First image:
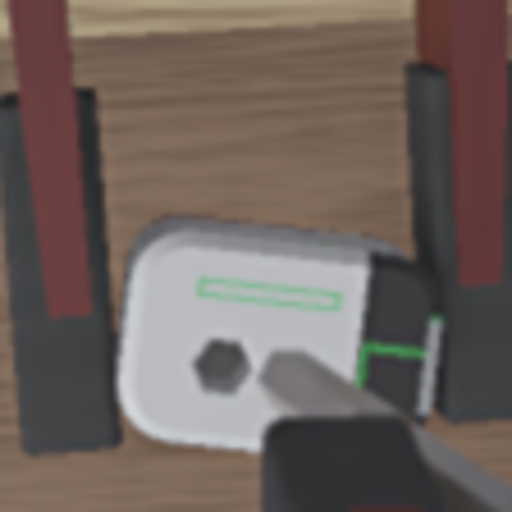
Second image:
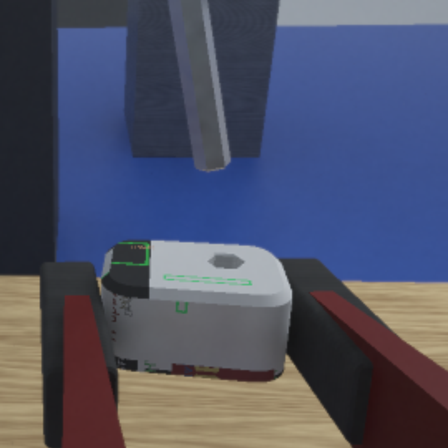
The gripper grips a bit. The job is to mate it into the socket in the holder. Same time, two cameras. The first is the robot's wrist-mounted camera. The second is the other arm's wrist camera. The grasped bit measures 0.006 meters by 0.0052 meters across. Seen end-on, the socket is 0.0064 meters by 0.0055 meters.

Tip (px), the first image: (285, 376)
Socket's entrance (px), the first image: (224, 366)
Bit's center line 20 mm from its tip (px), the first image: (364, 434)
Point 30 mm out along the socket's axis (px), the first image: (256, 438)
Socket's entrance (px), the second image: (225, 260)
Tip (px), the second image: (213, 166)
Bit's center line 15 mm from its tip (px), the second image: (199, 80)
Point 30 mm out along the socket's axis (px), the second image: (237, 99)
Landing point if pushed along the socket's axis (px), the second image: (206, 268)
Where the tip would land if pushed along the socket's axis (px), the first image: (262, 337)
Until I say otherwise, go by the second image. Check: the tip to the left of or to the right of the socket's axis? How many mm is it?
Left, 3 mm
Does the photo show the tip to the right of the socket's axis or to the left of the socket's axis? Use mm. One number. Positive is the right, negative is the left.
-3
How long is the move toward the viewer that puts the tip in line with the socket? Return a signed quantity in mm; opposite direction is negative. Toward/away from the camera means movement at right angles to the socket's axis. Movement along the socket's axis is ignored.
-4
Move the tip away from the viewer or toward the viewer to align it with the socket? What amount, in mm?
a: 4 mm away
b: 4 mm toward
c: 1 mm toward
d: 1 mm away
a
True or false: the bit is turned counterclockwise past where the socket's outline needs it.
True
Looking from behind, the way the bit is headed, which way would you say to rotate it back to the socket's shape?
Clockwise.
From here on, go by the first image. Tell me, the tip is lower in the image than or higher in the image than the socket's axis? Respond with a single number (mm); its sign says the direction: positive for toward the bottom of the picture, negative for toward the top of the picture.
-3
